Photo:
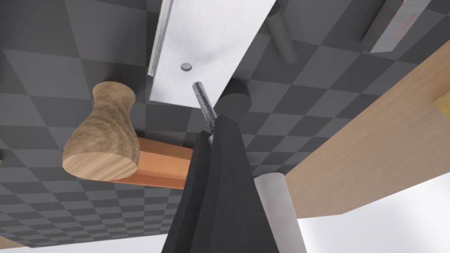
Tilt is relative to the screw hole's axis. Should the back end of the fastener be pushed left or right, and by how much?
Left, 15°
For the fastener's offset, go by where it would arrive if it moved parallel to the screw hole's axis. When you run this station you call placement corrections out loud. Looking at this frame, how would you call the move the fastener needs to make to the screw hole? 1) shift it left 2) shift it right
1
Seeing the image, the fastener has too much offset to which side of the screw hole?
The right
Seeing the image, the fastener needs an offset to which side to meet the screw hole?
The left
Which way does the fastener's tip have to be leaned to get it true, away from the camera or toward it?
Away
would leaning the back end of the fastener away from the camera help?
no
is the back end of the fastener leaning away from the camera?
yes
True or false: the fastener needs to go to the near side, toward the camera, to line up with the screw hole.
True
